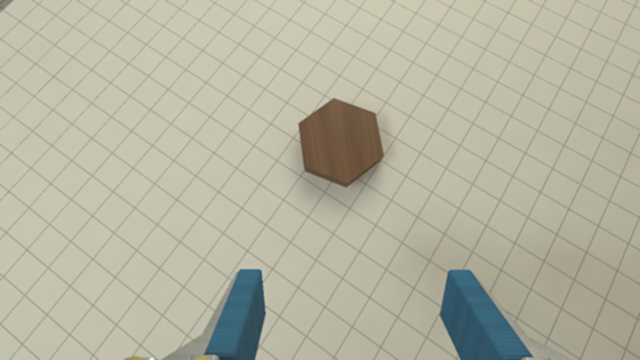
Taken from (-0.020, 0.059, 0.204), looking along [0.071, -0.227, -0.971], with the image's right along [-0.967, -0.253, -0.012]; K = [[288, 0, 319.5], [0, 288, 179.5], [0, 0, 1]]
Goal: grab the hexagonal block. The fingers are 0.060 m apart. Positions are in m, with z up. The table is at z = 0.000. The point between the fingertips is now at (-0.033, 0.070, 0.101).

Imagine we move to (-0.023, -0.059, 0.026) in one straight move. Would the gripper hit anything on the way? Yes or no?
No

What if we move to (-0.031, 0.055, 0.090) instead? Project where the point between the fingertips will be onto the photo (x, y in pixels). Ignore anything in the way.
(352, 247)

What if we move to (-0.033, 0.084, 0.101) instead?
(343, 336)

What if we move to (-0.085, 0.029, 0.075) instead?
(483, 221)

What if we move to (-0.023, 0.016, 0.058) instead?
(348, 170)
